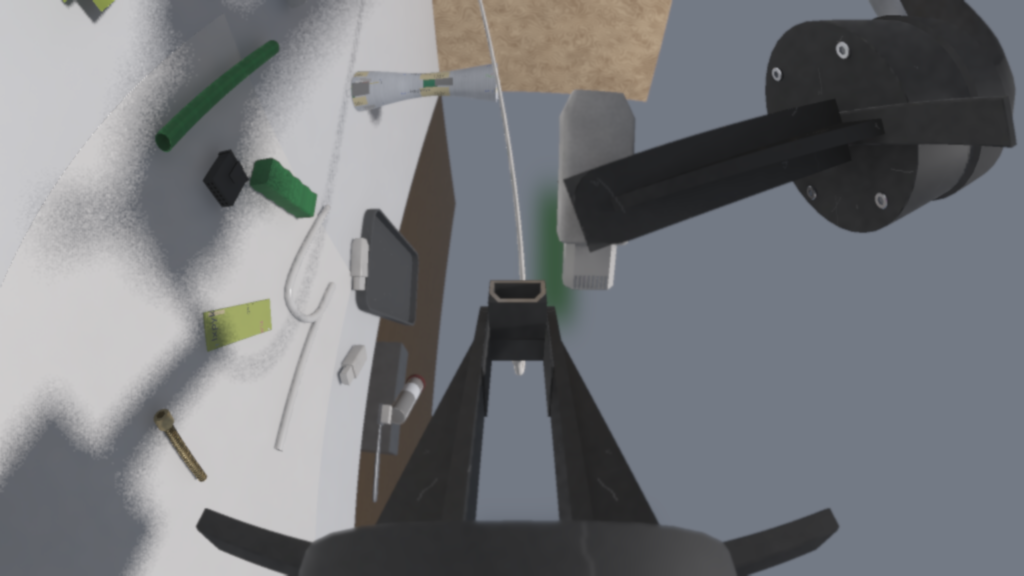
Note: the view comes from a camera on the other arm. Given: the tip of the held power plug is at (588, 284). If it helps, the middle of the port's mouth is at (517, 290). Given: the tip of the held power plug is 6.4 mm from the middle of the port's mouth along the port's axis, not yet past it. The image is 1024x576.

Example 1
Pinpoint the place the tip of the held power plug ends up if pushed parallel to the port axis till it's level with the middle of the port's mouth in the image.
(585, 303)
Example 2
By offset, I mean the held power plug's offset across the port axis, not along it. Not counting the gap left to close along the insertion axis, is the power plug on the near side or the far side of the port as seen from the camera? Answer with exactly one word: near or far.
near
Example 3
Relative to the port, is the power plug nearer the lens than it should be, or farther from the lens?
Nearer
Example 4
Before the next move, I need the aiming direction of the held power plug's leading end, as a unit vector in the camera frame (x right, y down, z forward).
[0.00, 0.92, 0.40]
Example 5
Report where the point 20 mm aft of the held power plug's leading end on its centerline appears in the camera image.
(592, 210)
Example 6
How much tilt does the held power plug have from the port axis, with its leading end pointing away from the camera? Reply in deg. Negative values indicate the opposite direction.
-14
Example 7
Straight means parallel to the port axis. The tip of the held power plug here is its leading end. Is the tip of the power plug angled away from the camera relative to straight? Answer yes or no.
no
